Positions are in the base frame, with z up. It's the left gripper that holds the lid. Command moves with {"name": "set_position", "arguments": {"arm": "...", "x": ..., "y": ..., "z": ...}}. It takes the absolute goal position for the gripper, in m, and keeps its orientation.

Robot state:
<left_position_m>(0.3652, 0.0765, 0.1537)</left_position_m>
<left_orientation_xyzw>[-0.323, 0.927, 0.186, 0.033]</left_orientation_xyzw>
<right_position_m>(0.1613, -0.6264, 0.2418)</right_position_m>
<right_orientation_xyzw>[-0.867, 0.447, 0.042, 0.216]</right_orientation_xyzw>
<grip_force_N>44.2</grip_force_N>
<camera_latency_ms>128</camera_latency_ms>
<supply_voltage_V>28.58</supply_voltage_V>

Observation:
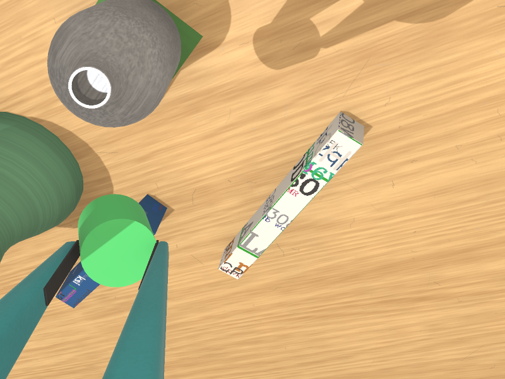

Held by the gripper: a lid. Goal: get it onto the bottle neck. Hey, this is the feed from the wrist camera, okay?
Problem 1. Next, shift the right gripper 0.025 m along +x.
{"name": "set_position", "arguments": {"arm": "right", "x": 0.1863, "y": -0.6264, "z": 0.2418}}
